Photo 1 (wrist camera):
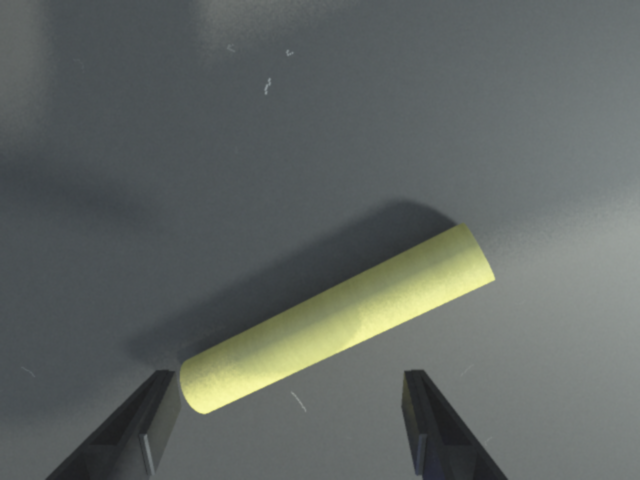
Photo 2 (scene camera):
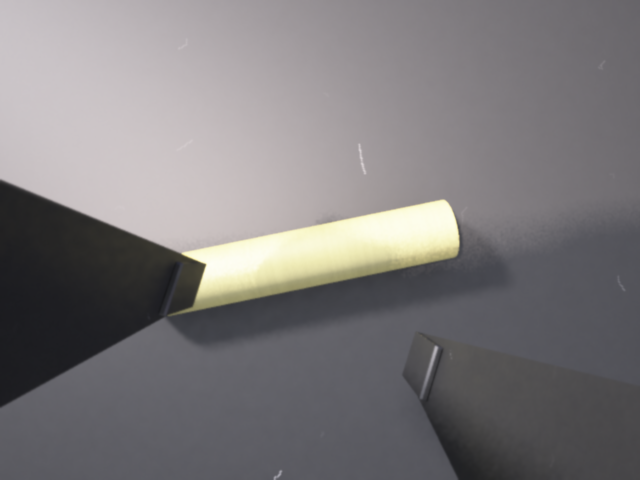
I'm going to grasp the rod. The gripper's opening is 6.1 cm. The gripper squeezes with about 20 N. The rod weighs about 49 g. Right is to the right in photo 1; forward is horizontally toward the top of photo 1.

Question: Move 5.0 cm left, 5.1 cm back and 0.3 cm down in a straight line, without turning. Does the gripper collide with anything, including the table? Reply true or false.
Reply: false
